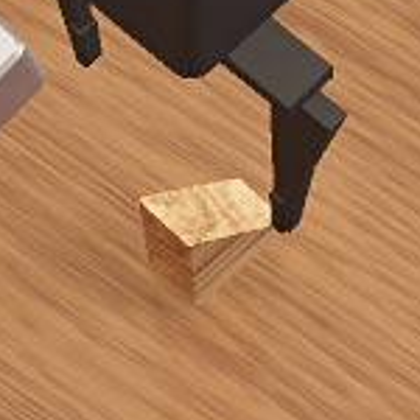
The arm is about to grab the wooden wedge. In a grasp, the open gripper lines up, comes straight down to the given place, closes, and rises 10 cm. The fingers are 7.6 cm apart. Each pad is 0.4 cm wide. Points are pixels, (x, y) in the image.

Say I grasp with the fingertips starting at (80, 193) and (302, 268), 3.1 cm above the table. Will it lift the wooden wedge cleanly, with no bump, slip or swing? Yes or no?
Yes
